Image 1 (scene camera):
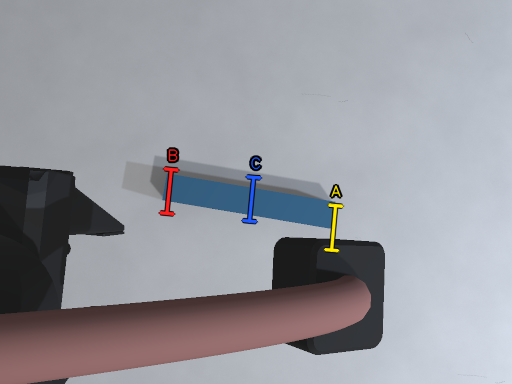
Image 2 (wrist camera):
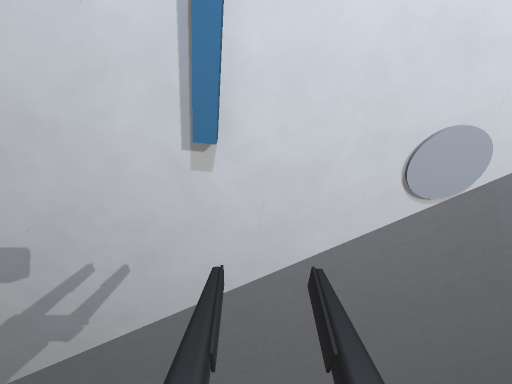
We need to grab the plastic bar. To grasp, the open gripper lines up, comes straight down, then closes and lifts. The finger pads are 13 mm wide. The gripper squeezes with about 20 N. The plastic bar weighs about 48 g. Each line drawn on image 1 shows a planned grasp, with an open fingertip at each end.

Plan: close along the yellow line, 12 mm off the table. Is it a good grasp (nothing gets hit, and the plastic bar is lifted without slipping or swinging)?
No.
